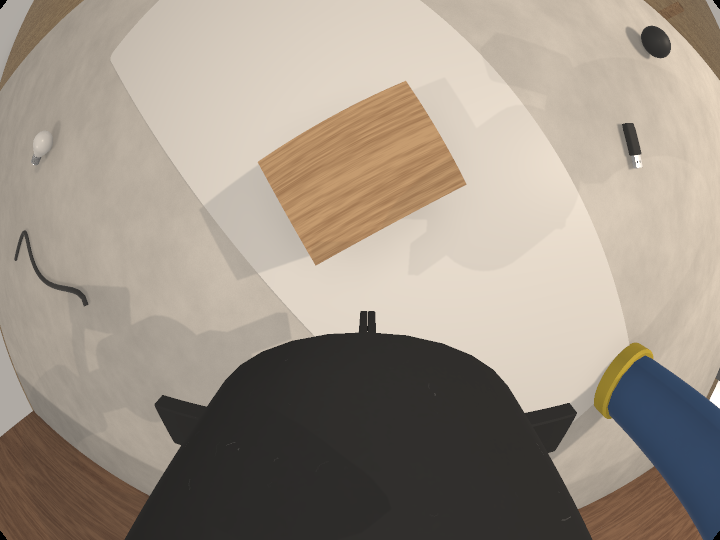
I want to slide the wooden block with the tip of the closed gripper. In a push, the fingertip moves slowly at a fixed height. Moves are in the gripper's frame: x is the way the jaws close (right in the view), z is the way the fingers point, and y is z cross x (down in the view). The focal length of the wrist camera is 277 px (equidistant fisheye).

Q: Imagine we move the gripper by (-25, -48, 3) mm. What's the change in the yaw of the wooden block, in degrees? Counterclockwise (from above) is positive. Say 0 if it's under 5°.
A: -23

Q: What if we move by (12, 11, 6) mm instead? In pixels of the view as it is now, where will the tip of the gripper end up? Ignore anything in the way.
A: (389, 341)

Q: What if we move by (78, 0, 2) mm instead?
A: (509, 324)

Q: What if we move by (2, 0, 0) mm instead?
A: (372, 328)

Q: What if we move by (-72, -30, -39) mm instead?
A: (181, 295)
